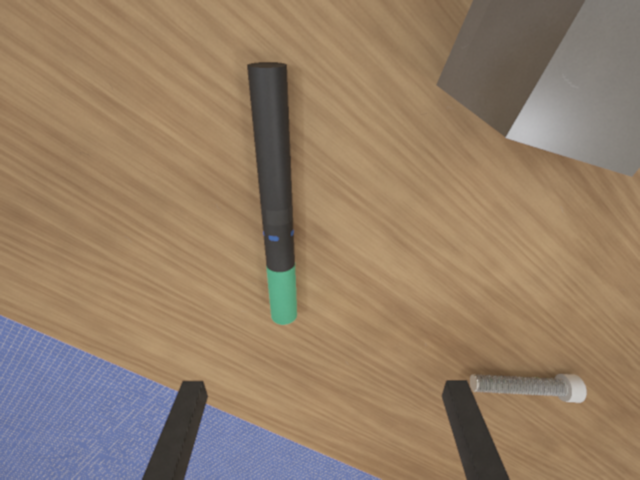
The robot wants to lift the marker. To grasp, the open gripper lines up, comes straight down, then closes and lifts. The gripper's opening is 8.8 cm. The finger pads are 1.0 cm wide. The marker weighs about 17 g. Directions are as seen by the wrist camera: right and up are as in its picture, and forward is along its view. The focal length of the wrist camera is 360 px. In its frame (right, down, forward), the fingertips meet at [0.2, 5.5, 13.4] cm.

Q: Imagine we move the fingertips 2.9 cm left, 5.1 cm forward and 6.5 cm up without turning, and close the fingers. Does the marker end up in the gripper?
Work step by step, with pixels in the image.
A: Open fingertips: [180, 222] and [352, 220]
Their height above the table: 0.8 cm
Way in: clear.
The fingers overlap it by 0.8 cm from their tips.
Width at the pads: 1.6 cm
Once gripped, the pads press on it head-on.
Weight: about 17 g
Center of mass: [277, 217], 0.2 cm horizontally from the middle of where it's gripped
The pads can hold that.
Answer: Yes.

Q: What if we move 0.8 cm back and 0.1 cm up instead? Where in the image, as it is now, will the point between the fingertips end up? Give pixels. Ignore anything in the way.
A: [324, 394]

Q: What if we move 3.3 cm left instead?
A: [235, 388]
